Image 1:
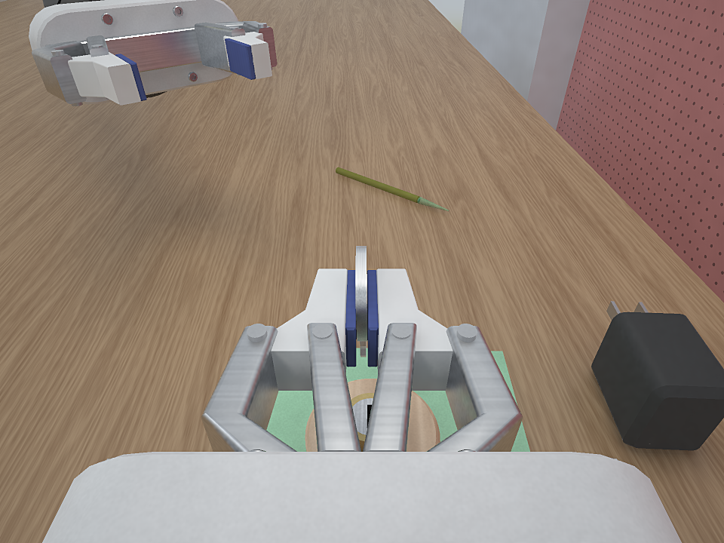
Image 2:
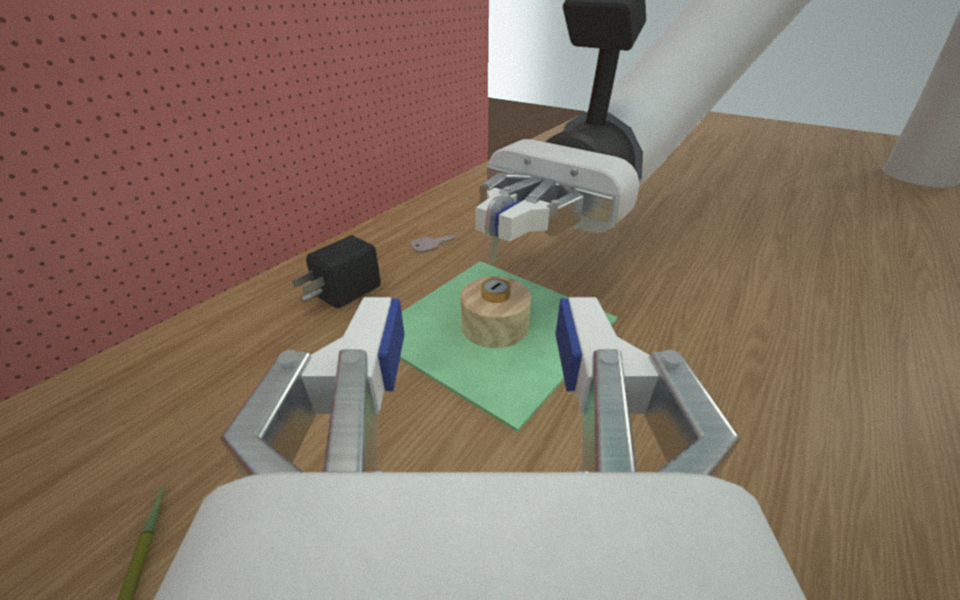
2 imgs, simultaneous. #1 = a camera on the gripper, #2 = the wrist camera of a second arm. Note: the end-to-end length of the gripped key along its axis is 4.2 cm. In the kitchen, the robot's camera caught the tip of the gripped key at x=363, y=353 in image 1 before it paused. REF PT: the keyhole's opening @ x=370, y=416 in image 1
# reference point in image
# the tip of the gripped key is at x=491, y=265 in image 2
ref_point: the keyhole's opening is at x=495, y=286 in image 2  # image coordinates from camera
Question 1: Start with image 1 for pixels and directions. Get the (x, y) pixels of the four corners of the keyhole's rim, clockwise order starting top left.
x=367, y=404, x=374, y=404, x=374, y=428, x=366, y=428
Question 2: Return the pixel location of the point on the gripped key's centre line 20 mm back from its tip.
x=362, y=317
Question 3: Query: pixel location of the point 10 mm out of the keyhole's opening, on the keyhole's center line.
x=371, y=397
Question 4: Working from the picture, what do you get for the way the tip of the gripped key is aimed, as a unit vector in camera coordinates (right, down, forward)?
[0.02, 0.66, 0.75]
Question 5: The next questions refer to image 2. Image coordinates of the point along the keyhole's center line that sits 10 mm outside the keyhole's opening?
x=496, y=273
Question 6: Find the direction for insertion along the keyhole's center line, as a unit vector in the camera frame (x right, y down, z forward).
[0.00, 0.81, 0.58]
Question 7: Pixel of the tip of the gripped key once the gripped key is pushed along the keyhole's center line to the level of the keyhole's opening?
x=491, y=293
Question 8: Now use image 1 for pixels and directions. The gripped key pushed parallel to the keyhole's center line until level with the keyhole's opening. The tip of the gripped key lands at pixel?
x=363, y=394
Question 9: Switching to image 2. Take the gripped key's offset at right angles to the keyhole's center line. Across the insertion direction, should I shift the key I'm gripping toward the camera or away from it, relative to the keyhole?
I should shift it away from the camera.
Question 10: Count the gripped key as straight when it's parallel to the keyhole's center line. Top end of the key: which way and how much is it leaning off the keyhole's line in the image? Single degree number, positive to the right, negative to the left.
7°
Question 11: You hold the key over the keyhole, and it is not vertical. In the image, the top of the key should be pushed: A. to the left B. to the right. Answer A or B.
A
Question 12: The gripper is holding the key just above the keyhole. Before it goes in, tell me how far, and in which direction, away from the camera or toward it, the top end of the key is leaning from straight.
8 degrees, away from the camera
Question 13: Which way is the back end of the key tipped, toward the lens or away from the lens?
Away from the lens
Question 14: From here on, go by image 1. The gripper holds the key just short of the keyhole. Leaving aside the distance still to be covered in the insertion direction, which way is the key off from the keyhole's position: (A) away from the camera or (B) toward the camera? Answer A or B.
A
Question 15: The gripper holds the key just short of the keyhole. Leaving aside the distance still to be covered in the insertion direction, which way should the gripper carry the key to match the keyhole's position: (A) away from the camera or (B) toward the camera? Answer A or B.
B
